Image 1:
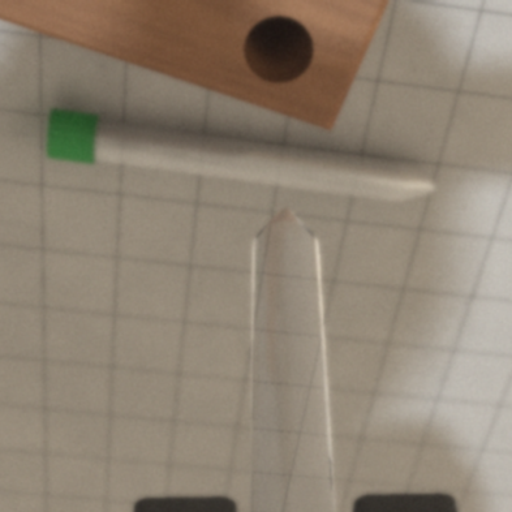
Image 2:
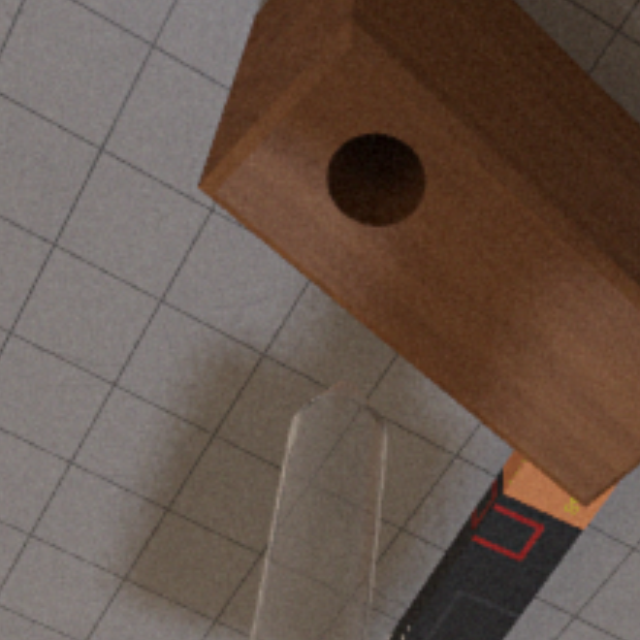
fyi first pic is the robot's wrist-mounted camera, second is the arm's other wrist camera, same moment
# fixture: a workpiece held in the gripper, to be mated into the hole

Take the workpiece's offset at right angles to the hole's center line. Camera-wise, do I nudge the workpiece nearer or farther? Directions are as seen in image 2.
farther
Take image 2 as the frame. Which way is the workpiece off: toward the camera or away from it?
Toward the camera, 0.7 mm.
